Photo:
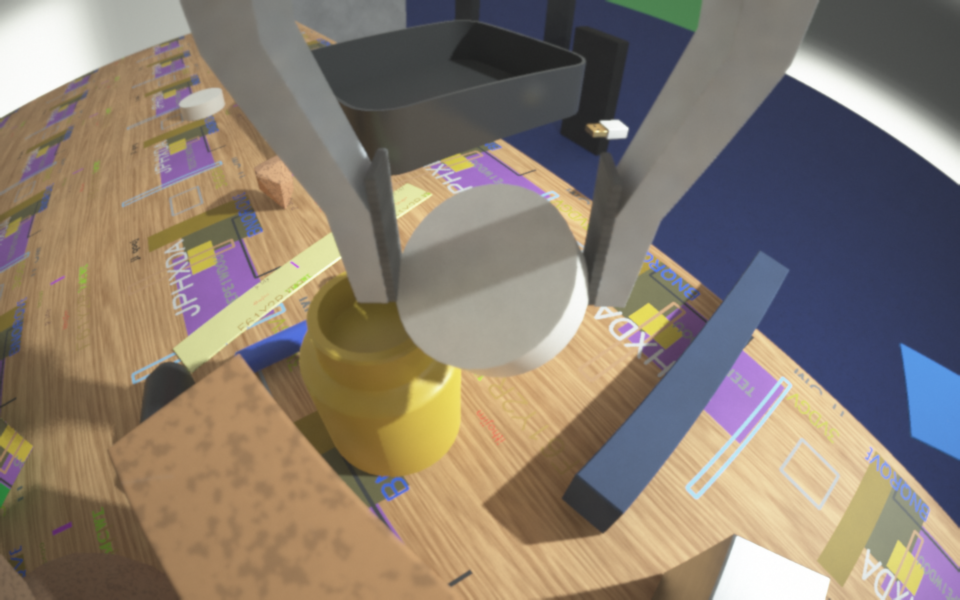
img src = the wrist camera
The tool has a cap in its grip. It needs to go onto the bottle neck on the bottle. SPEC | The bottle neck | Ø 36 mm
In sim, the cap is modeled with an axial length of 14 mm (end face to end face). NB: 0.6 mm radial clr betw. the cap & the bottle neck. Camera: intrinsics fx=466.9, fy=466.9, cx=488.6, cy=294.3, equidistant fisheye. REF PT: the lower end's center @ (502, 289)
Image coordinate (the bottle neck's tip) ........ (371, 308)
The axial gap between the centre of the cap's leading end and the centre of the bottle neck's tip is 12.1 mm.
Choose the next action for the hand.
Swing the cap's back end 27° right and 24° farther from the camera, pivoting on its lower end. Shift the cap 33 mm left and 7 mm farther from the camera. Then slide it straight on.
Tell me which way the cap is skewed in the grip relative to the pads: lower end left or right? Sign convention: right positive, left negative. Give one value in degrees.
21
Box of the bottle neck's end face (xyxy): [308, 264, 435, 361]
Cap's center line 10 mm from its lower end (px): (486, 276)
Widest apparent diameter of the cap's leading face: 174 px
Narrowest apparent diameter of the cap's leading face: 156 px
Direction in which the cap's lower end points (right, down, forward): [0.36, 0.28, 0.89]
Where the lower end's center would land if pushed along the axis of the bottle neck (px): (498, 322)
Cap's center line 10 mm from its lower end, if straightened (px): (505, 258)
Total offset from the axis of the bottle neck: 34 mm
